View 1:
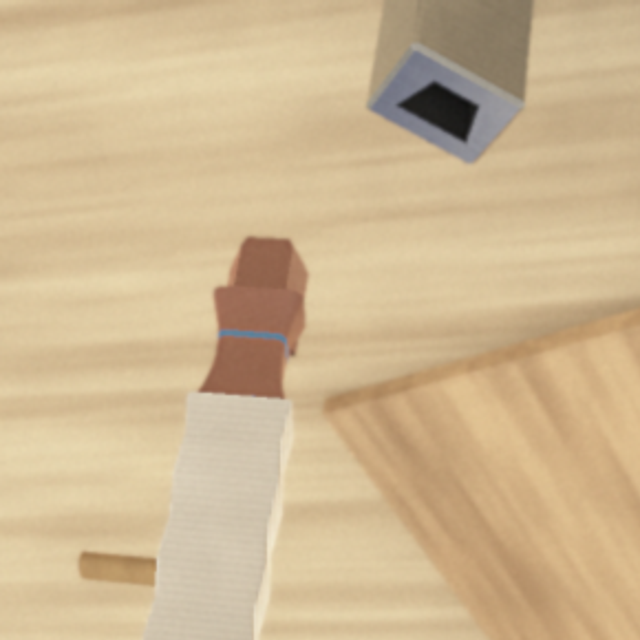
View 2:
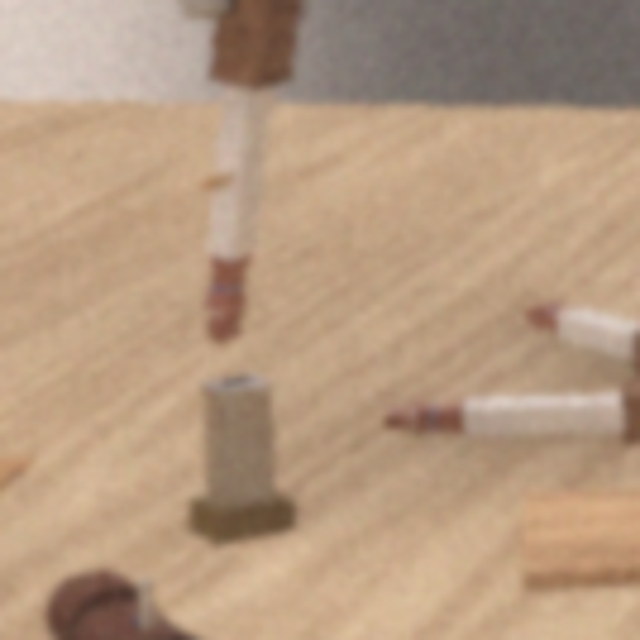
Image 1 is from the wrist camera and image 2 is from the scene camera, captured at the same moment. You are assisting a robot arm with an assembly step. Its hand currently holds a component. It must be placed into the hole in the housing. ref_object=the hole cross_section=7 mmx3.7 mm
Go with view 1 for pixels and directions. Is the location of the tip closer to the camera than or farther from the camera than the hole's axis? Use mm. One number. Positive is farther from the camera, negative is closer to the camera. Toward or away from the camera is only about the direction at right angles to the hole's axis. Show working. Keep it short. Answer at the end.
View 1: tip at (269, 248), hole at (444, 109)
View 2: tip at (221, 339), hole at (236, 381)
Let g be the gap along the axis, d the offset away from view 1's camera, and s the offset to the right in view 1
s ≈ -12.1 mm
In view 1 it looks 11.8 mm out along the axis: 0.61 g + 0.79 d + 0.06 s = 11.8
In view 2 it looks 7.5 mm out along the axis: 0.97 g - 0.16 d + 0.18 s = 7.5
Solving: g = 11.2 mm, d = 7.2 mm
=> 7.2
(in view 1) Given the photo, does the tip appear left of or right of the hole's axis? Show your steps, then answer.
Tip at (269, 248), hole at (444, 109)
Gap along the axis ≈ 11.2 mm
Pushed straight in, it lands at (288, 158)
Its miss has a component of 145.0 px left
Scale that way ≈ 12.01 px/mm
Offset = 145.0 / 12.01 = 12.1 mm
=> left
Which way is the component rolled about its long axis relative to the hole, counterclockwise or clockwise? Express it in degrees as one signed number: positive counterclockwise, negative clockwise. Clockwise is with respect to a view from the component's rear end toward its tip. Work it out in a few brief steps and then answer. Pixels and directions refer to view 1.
Across its tip, its midline runs from (238, 246) to (301, 250)
Matched to the hole, that would run from (241, 236) to (297, 260)
So it's rolled about 30° counterclockwise
=> 30
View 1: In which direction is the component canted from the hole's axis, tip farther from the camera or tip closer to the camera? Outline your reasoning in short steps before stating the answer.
If it were straight, the component would be seen about 43° from end-on
It's seen about 53° from end-on
Its rear end leans 53 - 43 = 10° farther from the camera, so its tip points closer to the camera
=> closer
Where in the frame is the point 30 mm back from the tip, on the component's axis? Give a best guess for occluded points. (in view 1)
(214, 574)
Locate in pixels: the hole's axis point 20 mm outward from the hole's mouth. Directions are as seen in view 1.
(421, 281)
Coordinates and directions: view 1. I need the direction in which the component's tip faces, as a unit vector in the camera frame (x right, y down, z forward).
[0.17, -0.91, 0.39]
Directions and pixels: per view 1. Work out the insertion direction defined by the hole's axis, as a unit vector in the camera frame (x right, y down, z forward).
[0.19, -0.82, 0.54]
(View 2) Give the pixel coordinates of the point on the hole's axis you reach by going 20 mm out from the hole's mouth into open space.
(232, 272)
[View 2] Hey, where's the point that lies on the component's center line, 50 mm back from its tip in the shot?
(252, 65)
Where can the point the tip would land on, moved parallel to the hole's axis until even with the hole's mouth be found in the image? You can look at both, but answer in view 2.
(223, 401)
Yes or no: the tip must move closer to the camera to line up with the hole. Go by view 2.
no
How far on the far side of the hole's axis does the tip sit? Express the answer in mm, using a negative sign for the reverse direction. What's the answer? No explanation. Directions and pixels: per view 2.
-13.8
